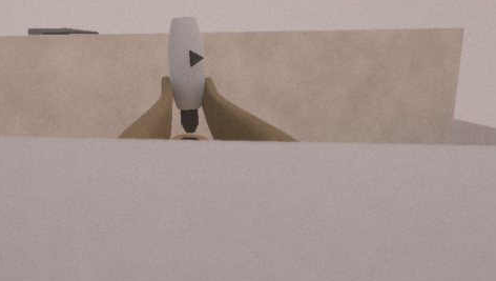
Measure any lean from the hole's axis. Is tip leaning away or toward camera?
toward
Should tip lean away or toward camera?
away
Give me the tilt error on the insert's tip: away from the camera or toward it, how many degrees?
Toward the camera, 6.9°
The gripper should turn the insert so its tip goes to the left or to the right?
So the tip goes to the left.
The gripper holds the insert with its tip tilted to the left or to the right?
The tip is tilted to the right.
